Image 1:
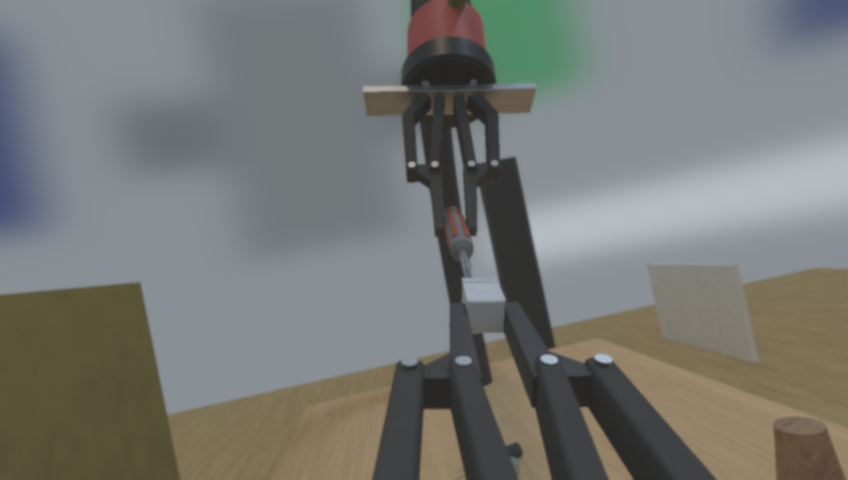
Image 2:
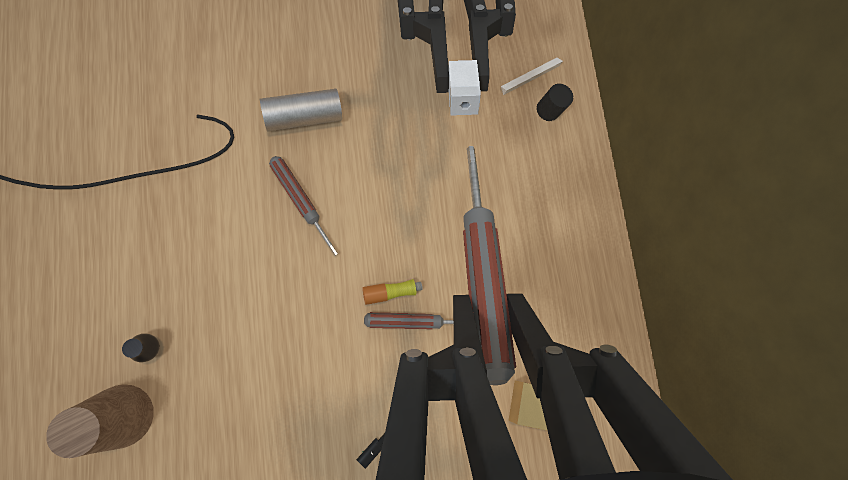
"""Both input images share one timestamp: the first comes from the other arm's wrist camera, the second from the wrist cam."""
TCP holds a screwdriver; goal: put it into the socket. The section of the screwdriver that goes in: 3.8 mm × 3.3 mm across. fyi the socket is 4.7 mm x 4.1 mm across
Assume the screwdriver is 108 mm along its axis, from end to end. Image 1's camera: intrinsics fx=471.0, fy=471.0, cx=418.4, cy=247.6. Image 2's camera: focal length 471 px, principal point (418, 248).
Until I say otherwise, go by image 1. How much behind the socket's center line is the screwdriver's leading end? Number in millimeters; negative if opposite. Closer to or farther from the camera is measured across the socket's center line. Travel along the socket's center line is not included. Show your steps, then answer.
Image 1: tip at (469, 280), socket at (478, 292)
Image 2: tip at (470, 148), socket at (465, 105)
Let g be the gap along the axis, d the offset away from image 1's camera, and s the offset to the right in image 1
s ≈ -2.1 mm
In image 1 it looks 6.4 mm out along the axis: 0.4 g - 0.92 d - 0.01 s = 6.4
In image 2 it looks 19.0 mm out along the axis: 0.71 g + 0.64 d - 0.28 s = 19.0
Solving: g = 23.1 mm, d = 3.1 mm
So: 3.1

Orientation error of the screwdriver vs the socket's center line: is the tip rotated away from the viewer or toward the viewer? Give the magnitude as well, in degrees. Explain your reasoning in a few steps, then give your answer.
Tip at (469, 280)
50 mm back along its center line: (460, 243)
If it were straight, that would be at (460, 248)
The difference has a component of 5.1 px toward the viewer
At about 1.7 px/mm, that's 5.1 / 1.7 = 3.0 mm
Its rear end leans asin(3.0 / 50) = 3° that way, so its tip points away from the viewer
So: 3° away

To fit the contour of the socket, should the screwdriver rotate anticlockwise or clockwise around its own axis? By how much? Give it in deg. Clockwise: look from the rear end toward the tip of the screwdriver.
Can't tell exactly from this view: probably between 17° clockwise and 11° anticlockwise. A closer look or another angle would help.
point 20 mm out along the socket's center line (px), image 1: (473, 275)
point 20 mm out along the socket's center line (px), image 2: (468, 137)
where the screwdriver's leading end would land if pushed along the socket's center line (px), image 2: (467, 111)
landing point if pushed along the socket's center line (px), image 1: (475, 300)

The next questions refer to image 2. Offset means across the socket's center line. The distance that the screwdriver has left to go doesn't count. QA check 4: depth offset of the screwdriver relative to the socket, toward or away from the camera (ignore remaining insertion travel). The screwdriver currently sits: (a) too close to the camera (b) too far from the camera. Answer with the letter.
b

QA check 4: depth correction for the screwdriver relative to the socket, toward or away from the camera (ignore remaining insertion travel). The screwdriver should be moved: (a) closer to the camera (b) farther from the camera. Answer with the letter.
a

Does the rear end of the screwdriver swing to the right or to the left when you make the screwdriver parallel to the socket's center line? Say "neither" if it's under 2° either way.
neither
